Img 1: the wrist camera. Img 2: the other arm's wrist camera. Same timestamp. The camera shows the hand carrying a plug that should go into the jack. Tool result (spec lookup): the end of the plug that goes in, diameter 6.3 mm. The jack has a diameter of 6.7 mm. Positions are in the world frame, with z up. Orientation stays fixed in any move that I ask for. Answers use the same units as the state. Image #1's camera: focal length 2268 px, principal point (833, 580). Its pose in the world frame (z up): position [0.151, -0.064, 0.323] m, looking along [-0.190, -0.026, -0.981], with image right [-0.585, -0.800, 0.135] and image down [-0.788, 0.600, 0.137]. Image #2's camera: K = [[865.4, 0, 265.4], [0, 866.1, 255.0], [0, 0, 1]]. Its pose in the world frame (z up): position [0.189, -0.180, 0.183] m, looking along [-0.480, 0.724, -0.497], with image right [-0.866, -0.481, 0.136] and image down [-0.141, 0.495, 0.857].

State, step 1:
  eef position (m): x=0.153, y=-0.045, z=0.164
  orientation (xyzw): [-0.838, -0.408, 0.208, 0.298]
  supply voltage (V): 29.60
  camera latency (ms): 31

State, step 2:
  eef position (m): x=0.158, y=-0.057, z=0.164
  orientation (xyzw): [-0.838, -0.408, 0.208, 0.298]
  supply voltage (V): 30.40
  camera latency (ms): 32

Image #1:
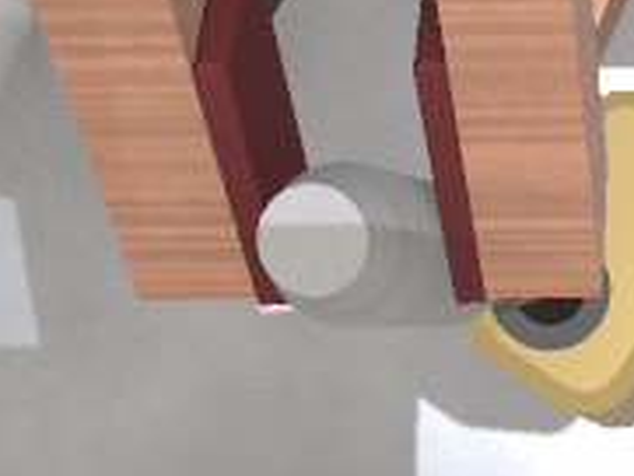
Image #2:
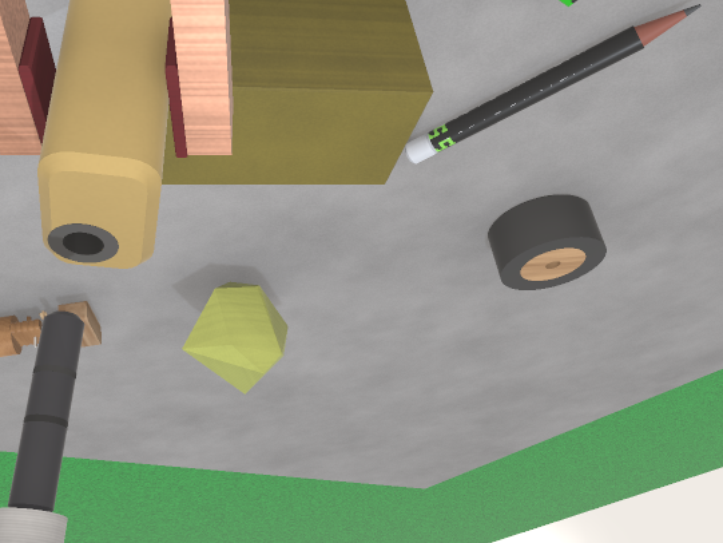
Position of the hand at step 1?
x=0.153, y=-0.045, z=0.164

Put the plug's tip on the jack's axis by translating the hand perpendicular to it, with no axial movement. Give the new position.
x=0.157, y=-0.057, z=0.164

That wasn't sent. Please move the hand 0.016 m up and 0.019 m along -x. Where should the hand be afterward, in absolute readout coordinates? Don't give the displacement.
x=0.139, y=-0.057, z=0.180

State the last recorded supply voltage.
30.40 V
